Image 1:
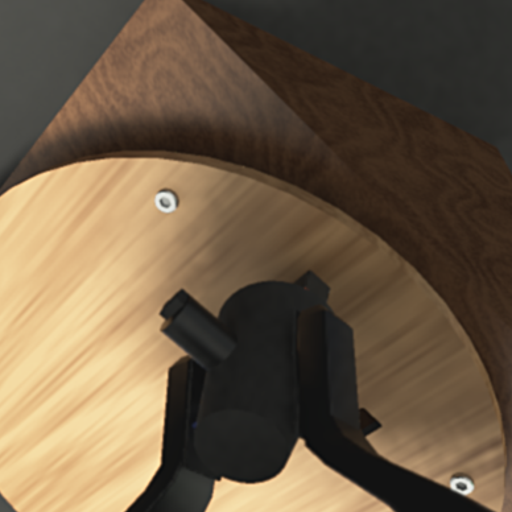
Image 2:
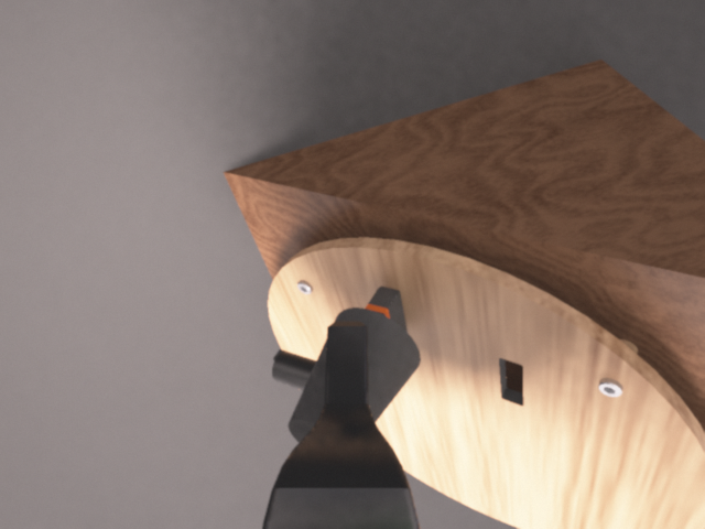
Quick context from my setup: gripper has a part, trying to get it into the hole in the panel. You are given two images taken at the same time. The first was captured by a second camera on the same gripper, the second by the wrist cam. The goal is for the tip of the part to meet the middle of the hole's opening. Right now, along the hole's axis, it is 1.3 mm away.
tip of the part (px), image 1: (289, 303)
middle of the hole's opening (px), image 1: (342, 435)
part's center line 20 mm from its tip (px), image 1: (265, 373)
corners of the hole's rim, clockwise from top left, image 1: (302, 444), (363, 406), (383, 426), (322, 463)
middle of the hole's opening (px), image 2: (511, 382)
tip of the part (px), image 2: (394, 312)
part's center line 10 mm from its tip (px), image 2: (376, 343)
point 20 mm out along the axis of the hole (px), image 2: (476, 457)
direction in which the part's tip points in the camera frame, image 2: [0.46, -0.65, 0.61]
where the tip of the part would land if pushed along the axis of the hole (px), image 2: (397, 308)
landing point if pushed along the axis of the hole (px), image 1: (291, 299)
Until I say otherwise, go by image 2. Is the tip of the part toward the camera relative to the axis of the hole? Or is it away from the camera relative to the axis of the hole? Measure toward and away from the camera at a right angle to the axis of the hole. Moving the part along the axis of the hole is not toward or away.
toward
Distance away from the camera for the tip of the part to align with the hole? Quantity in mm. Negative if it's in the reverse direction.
4
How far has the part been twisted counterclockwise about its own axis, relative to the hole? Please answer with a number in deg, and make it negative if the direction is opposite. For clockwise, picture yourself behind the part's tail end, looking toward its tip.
-0.1
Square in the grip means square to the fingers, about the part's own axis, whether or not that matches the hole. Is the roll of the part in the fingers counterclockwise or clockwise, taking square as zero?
counterclockwise
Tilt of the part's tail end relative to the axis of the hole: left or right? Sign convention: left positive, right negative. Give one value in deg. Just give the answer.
-2.7
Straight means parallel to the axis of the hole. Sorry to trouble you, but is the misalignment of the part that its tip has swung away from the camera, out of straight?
Yes
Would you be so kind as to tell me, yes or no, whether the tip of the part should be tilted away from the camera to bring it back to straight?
No
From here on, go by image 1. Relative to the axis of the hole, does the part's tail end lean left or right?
right
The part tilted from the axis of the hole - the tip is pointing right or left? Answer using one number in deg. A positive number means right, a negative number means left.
-5.6
